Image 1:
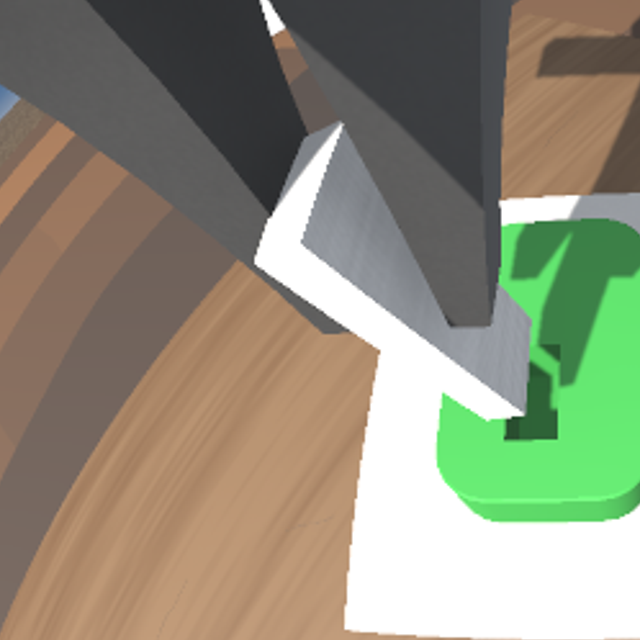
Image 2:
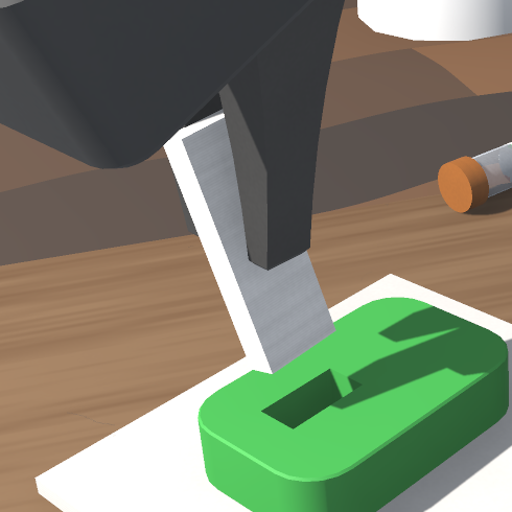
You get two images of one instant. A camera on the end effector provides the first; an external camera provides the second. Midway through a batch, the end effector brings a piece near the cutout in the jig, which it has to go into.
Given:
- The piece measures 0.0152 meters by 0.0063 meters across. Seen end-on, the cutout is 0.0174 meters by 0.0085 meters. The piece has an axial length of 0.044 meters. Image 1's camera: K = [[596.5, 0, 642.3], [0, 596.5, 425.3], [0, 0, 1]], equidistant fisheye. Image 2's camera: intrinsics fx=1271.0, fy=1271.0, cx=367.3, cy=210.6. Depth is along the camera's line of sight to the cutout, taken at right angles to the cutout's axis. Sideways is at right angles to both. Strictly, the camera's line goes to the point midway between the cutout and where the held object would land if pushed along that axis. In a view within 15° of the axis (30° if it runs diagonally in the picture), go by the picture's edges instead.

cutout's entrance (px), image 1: (532, 390)
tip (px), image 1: (509, 368)
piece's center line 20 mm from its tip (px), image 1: (433, 303)
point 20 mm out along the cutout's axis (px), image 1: (508, 321)
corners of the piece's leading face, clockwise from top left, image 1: (494, 325), (531, 319), (525, 415), (486, 419)
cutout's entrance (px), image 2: (312, 397)
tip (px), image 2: (294, 349)
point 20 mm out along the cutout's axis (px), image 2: (302, 302)
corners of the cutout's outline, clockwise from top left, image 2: (260, 411), (330, 368), (362, 384), (293, 429)
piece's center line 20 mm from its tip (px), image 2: (255, 248)
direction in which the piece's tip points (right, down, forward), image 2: [0.31, 0.90, 0.31]
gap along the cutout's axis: 10.4 mm
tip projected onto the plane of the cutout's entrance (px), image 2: (299, 398)
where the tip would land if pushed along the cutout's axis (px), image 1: (521, 400)
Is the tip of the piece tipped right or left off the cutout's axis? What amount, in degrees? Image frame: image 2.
14 deg right
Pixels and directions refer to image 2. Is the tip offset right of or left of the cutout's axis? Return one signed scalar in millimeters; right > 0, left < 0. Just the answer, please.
-2.4
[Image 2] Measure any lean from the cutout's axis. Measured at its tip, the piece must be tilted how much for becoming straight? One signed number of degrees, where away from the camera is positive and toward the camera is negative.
+9°
